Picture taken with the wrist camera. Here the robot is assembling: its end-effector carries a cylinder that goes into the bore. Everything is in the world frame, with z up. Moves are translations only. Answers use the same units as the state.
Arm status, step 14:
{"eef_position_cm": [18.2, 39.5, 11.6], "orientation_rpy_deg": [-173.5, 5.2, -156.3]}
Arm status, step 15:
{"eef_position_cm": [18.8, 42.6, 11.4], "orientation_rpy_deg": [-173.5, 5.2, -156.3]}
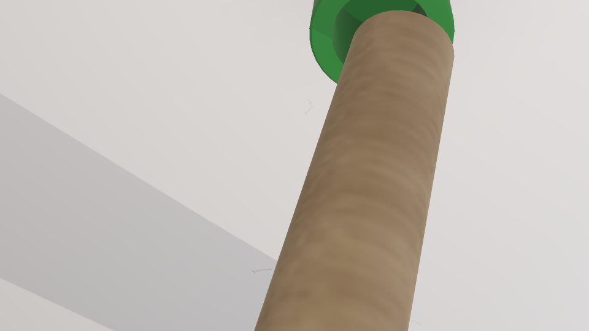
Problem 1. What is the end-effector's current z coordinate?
11.4 cm

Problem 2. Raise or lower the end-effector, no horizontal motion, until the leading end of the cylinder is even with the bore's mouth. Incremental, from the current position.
[0.0, 0.0, -0.7]

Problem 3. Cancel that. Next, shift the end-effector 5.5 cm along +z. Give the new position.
[18.8, 42.6, 16.9]
